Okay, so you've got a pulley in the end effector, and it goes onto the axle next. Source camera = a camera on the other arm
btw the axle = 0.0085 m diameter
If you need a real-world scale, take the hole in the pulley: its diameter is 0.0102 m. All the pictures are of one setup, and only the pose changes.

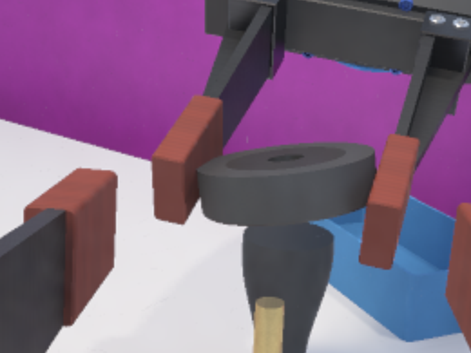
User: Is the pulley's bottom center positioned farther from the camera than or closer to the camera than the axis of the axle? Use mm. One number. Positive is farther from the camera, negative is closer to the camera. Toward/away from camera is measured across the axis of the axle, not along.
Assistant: 1.8
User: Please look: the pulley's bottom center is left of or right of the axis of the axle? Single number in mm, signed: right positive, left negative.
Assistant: 4.1
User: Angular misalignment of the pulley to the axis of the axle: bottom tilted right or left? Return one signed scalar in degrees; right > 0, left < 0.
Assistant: 9.8

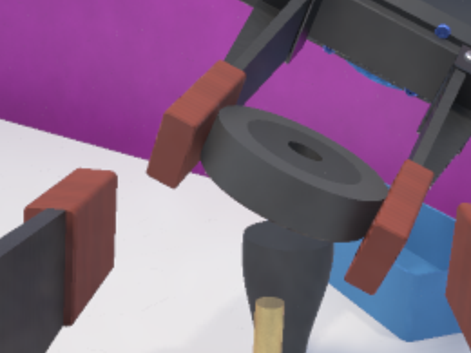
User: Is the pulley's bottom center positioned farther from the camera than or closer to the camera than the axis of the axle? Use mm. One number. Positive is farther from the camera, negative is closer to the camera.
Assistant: -6.3
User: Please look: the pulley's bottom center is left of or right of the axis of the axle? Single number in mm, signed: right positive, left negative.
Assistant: 2.0
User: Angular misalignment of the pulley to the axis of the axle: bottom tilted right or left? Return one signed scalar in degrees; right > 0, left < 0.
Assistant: -21.5

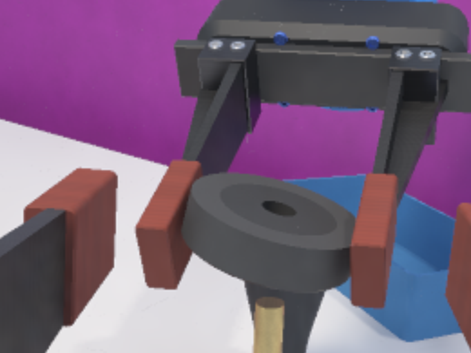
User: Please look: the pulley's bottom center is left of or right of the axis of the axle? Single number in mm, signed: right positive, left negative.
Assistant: -1.8
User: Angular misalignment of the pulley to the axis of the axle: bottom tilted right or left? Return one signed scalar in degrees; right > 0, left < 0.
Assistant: -11.7

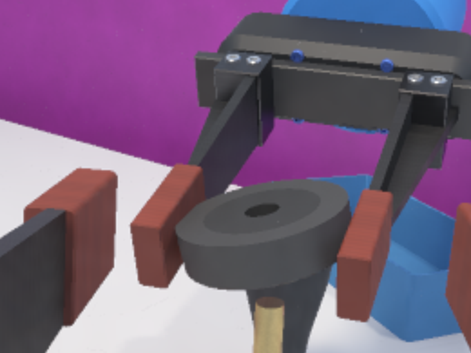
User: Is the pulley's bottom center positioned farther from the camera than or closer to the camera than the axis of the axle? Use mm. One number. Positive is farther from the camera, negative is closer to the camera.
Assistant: 3.0
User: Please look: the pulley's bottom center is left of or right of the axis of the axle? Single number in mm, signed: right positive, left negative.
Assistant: -0.7
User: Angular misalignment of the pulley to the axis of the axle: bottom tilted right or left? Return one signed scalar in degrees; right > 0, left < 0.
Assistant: 14.0
